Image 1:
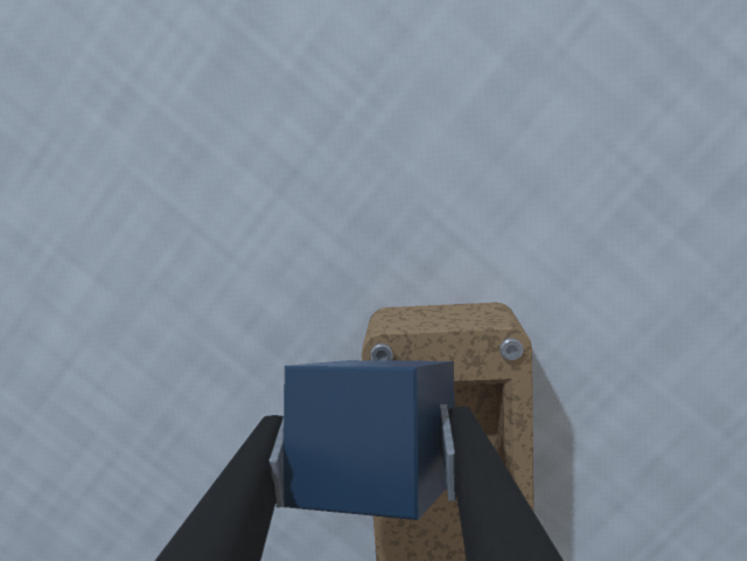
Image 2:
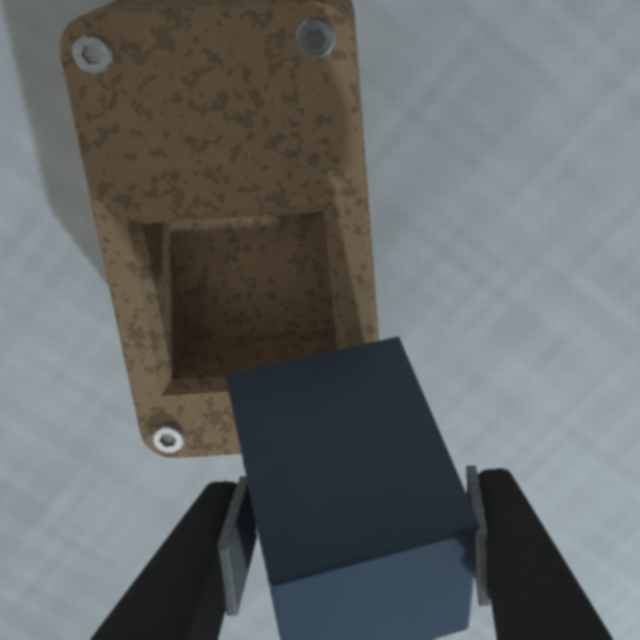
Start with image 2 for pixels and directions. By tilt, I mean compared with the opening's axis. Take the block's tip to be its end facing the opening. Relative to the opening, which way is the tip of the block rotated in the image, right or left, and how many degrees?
Left, 18 degrees

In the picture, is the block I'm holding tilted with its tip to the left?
Yes

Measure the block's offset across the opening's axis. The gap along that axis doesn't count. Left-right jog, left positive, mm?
15.3 mm

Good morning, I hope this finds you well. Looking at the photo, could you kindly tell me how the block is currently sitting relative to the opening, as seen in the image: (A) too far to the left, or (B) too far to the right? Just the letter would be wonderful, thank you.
B

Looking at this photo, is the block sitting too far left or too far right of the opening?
It's sitting too far right.

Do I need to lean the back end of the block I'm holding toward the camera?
Yes.

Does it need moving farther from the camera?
No.

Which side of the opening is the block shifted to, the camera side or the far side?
The far side, 9.9 mm.

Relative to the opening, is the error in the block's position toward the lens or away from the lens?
Away from the lens
